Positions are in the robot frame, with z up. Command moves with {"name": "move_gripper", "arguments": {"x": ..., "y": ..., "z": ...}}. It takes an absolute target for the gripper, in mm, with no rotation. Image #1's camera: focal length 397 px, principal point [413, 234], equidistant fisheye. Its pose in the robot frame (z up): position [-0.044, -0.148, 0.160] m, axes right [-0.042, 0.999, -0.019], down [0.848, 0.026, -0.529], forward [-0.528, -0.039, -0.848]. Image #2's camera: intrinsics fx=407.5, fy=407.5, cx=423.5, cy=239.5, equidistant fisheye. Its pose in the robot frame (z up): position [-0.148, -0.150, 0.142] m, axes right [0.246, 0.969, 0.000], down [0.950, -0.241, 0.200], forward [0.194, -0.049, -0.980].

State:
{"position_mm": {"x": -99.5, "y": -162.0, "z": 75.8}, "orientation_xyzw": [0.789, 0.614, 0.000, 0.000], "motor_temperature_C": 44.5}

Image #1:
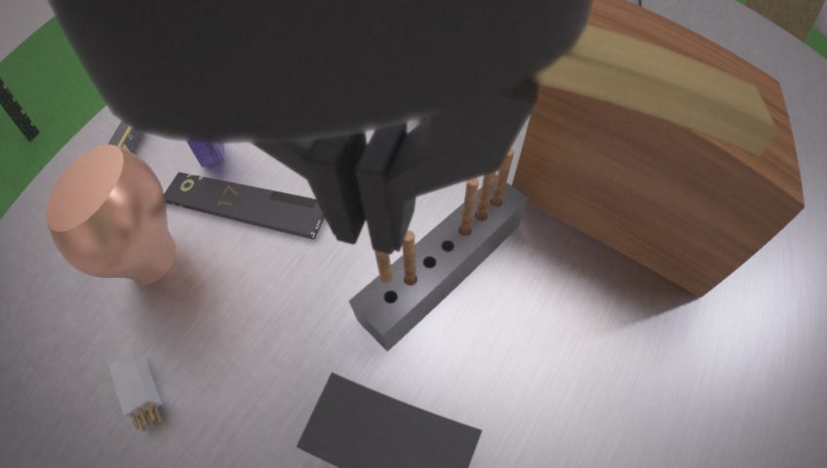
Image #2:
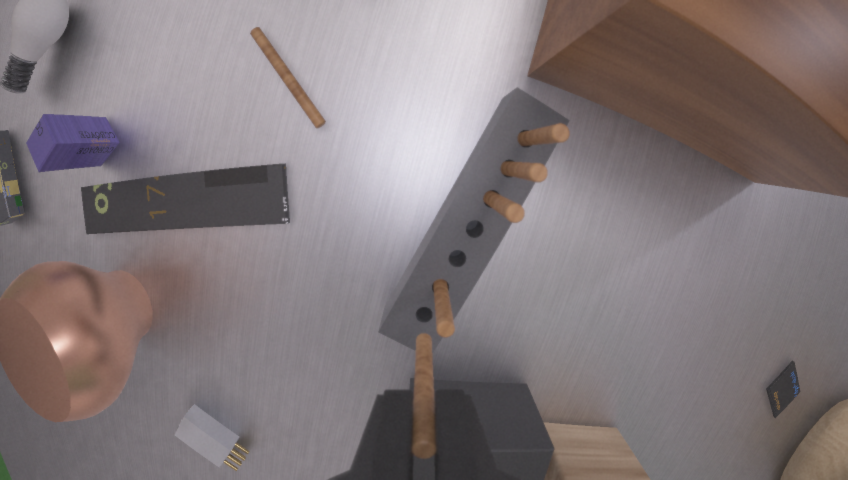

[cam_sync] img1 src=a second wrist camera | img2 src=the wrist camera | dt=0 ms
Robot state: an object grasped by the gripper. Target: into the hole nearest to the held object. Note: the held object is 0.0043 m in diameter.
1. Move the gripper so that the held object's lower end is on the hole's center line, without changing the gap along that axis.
{"name": "move_gripper", "arguments": {"x": -99.9, "y": -161.8, "z": 75.8}}
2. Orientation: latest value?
[0.789, 0.614, 0.000, 0.000]
